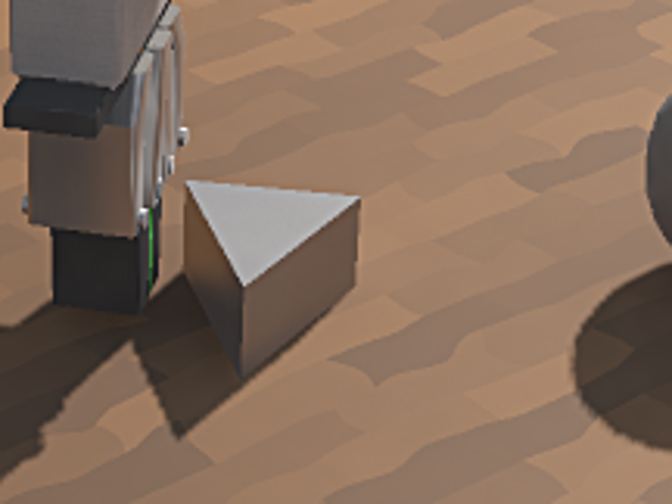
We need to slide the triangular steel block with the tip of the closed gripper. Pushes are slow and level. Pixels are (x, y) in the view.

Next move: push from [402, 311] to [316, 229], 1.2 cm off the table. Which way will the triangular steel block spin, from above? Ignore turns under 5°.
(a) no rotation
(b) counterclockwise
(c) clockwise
b
